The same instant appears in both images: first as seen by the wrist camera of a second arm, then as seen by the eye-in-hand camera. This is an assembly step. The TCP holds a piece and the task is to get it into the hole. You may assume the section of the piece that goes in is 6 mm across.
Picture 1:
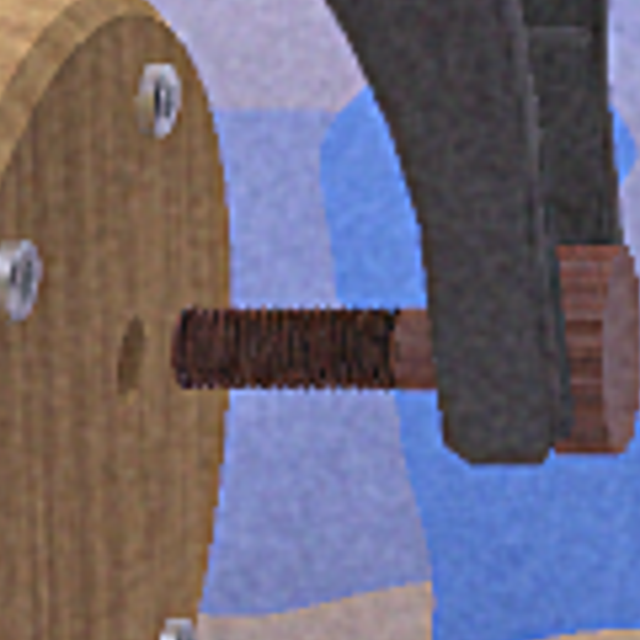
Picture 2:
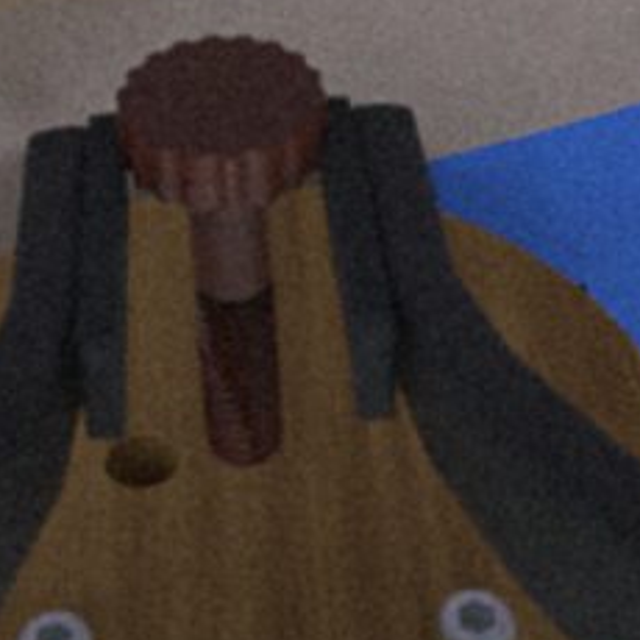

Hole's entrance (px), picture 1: (131, 361)
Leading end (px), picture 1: (183, 347)
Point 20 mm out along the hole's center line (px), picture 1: (398, 386)
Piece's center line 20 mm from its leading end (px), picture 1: (461, 349)
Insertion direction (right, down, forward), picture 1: [-0.99, -0.07, 0.12]
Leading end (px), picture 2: (244, 439)
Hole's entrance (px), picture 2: (142, 458)
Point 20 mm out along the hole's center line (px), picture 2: (124, 245)
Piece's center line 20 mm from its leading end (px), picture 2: (229, 227)
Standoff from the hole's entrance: 0.68 cm
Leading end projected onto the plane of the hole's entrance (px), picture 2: (249, 512)
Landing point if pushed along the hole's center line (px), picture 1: (89, 338)

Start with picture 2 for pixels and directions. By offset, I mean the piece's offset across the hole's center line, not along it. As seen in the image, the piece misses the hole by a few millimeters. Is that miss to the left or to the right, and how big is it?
To the right, 8.1 mm

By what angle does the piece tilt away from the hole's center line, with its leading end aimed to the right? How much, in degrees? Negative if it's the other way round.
1

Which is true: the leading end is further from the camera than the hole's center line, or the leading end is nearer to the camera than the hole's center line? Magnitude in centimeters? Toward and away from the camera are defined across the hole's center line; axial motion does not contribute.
Nearer, 0.67 cm

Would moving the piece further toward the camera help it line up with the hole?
No

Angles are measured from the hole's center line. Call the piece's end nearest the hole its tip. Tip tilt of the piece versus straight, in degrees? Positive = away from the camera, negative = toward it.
+5°

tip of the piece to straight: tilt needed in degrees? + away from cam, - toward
-5°

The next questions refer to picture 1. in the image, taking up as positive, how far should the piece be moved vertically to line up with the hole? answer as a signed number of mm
-1.3 mm

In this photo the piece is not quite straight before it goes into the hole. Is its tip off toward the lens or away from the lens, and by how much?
Away from the lens, 2°

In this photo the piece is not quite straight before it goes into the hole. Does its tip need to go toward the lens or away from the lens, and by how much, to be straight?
Toward the lens, 2°
